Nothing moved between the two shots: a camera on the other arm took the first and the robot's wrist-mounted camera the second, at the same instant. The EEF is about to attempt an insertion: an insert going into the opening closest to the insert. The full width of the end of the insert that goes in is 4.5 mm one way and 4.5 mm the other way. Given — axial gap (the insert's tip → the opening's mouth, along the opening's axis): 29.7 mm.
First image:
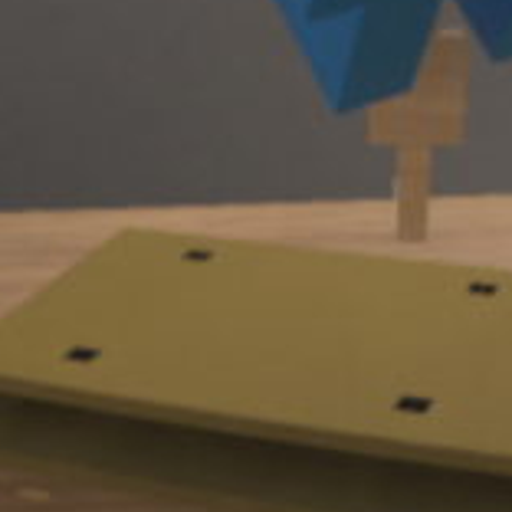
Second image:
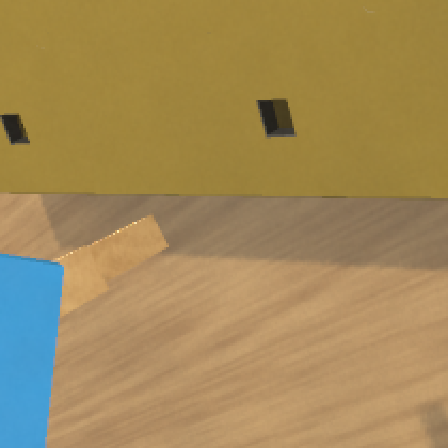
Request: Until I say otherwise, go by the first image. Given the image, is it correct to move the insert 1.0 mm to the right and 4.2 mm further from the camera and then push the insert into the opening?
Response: No. Tilt the insert's tail end 4° nearer to the camera, pivoting on its tip. Turn it 18° clockwise, as seen from its tail end. Then make that move, and push it straight in.
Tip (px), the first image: (410, 238)
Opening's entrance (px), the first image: (413, 404)
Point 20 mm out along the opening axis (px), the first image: (416, 288)
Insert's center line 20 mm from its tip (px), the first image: (414, 106)
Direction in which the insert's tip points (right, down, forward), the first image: [-0.01, 0.97, 0.23]
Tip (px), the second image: (150, 234)
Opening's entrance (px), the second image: (276, 118)
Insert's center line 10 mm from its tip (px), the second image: (94, 265)
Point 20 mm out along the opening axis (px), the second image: (188, 173)
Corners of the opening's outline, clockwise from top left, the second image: (257, 101), (285, 100), (294, 135), (266, 135)
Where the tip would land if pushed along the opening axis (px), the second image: (283, 146)
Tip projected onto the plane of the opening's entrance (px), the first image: (406, 416)
